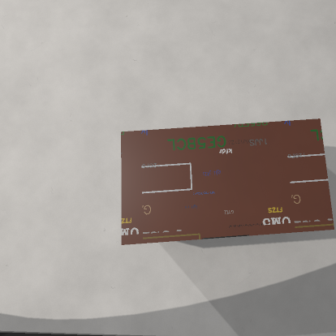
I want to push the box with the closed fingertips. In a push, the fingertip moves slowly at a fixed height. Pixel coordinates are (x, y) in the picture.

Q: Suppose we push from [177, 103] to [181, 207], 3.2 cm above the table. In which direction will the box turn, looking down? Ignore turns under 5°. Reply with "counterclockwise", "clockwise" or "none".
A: counterclockwise
